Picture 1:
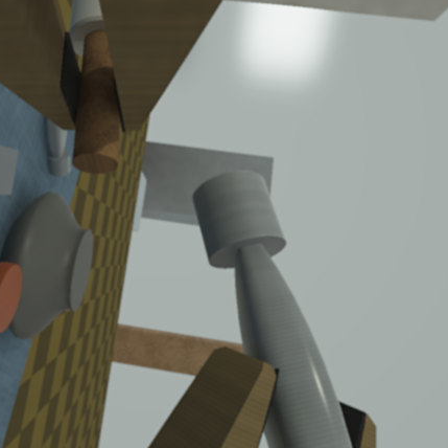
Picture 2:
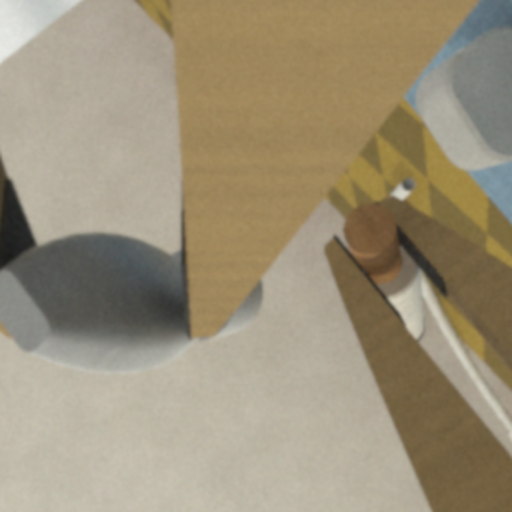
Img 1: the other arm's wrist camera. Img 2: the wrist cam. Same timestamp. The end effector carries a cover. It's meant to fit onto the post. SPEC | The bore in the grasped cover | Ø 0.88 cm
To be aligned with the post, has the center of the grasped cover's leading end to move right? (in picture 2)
yes
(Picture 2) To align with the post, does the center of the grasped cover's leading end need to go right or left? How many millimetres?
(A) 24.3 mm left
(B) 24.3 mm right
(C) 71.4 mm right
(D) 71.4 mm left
B
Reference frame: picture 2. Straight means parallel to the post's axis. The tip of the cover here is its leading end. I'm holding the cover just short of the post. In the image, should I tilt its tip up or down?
Down
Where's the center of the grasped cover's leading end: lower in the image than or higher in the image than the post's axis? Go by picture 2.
lower
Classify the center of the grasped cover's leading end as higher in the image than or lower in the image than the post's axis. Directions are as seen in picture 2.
lower
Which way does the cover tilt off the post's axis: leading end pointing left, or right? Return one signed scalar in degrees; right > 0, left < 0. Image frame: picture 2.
5
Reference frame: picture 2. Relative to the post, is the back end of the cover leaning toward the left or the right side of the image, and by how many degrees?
Toward the left side, 5 degrees
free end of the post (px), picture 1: [95, 164]
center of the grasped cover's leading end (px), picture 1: [227, 189]
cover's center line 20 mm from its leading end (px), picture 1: [258, 290]
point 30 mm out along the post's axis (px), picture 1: [82, 338]
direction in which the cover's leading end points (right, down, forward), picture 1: [-0.19, -0.81, 0.55]
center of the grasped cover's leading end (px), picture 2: [223, 291]
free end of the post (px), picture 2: [369, 228]
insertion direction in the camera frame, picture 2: [0.28, 0.07, 0.96]
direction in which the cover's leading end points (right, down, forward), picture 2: [0.37, -0.11, 0.92]
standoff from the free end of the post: 2.3 mm
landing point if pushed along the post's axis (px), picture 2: [226, 293]
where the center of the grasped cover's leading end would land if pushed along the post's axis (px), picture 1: [226, 178]
